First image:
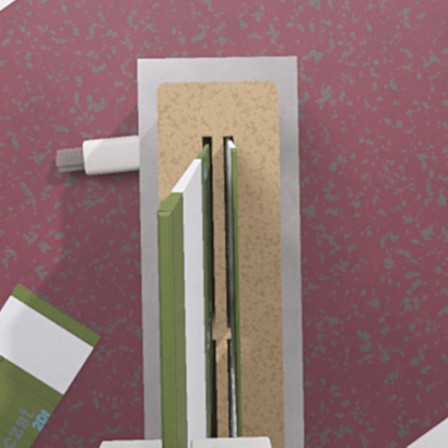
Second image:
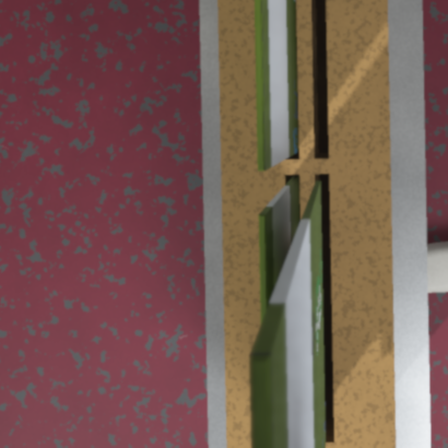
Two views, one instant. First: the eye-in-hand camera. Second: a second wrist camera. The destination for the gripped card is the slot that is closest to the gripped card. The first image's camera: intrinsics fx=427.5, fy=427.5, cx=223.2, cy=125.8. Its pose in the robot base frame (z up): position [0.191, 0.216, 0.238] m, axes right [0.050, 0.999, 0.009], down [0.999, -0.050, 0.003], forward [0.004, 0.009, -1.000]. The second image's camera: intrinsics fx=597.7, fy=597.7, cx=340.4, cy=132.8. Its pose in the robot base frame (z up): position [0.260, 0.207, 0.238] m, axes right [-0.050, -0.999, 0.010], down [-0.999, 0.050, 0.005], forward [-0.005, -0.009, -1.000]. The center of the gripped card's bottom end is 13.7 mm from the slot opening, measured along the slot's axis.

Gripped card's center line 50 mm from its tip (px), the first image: [200, 350]
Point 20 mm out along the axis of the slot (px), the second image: [322, 342]
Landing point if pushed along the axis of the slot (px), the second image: [322, 304]
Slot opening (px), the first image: [208, 232]
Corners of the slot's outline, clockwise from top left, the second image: [314, 174], [329, 173], [334, 442], [319, 442]
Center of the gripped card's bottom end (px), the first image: [209, 248]
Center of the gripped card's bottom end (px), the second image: [320, 326]
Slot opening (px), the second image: [324, 308]
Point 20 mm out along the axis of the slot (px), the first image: [206, 252]
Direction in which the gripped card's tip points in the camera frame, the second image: [-0.01, -0.01, 1.00]
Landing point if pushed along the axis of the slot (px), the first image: [210, 235]
